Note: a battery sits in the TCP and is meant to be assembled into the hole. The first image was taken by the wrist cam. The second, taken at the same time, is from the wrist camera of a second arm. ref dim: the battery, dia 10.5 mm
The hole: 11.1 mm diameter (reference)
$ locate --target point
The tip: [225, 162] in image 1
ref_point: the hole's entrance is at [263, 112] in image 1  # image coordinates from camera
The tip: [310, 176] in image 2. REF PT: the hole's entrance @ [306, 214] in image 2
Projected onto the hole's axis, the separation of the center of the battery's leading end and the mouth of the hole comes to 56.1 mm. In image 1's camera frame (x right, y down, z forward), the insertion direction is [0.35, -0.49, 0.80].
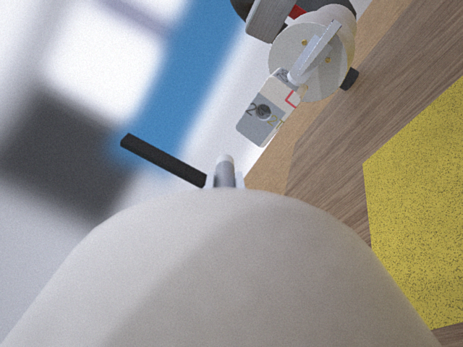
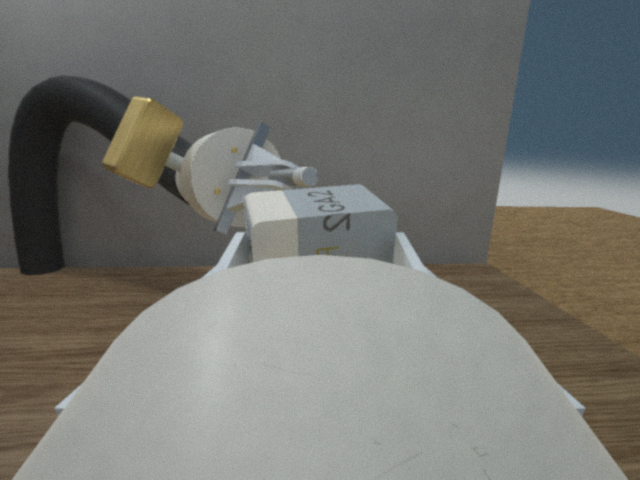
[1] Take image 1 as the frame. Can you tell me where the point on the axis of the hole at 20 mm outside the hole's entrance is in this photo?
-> [255, 122]
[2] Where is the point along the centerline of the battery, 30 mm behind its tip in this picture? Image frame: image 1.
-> [225, 185]
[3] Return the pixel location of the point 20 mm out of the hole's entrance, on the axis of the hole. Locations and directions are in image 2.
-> [296, 199]
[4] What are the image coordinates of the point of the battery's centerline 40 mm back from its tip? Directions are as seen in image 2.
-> [278, 177]
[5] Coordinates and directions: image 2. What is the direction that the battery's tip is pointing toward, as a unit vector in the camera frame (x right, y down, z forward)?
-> [0.52, 0.13, -0.84]
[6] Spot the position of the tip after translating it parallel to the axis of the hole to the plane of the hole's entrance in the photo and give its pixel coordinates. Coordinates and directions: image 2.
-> [341, 212]
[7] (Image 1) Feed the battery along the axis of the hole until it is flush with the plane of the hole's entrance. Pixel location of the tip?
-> [252, 127]
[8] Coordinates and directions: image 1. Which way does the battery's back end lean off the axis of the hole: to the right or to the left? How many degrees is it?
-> Right, 21°
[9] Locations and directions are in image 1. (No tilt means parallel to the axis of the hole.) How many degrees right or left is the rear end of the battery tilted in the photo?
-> 21° right.
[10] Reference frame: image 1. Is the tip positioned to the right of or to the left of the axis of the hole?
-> Left
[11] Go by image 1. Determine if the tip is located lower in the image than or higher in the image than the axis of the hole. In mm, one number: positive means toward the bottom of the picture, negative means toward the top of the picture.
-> 13
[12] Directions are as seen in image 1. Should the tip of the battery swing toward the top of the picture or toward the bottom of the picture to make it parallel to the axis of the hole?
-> Up
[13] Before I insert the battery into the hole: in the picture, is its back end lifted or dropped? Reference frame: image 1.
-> Lifted
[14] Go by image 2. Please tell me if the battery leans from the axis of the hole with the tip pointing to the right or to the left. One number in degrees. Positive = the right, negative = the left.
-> 17
